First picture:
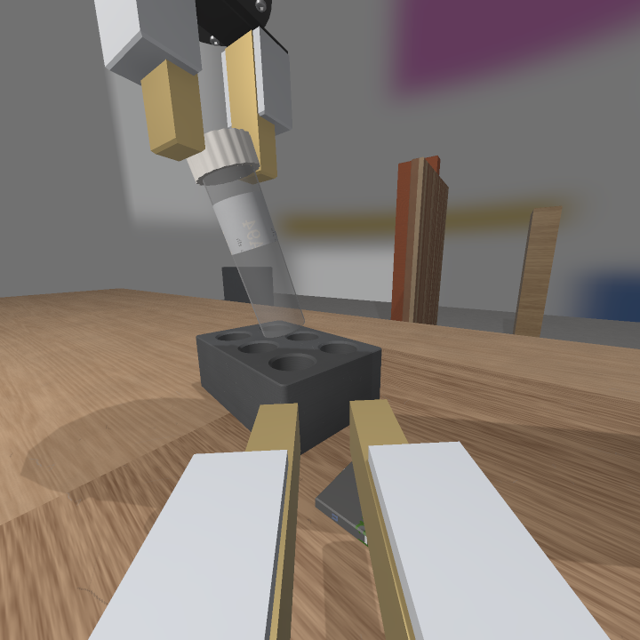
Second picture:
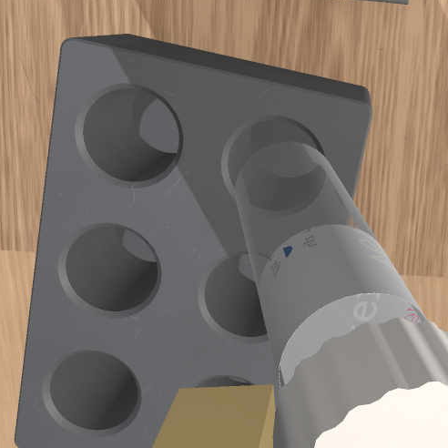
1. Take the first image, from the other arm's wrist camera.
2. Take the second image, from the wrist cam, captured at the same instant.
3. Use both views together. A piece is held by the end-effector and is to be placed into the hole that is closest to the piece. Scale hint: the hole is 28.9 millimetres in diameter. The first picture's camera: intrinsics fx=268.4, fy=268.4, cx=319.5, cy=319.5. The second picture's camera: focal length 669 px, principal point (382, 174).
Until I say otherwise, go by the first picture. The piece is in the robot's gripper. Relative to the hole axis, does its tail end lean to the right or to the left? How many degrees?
left, 17°

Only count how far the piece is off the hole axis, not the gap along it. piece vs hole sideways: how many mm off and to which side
4.3 mm, left

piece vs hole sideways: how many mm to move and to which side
4.3 mm, right

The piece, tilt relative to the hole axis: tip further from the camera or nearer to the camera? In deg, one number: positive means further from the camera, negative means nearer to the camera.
5

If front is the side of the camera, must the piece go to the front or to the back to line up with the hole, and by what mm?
To the back, 4.2 mm.

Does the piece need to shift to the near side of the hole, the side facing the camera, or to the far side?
far
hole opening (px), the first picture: (292, 361)
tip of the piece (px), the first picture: (284, 328)
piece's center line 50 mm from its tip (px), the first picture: (256, 251)
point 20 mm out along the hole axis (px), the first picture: (291, 332)
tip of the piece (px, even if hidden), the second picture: (285, 187)
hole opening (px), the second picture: (274, 167)
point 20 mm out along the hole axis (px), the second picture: (265, 183)
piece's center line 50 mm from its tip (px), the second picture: (324, 280)
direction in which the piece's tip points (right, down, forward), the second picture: [-0.29, -0.37, 0.88]
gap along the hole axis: 23.7 mm
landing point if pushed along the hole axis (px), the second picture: (293, 168)
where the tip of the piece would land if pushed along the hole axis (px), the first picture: (286, 364)
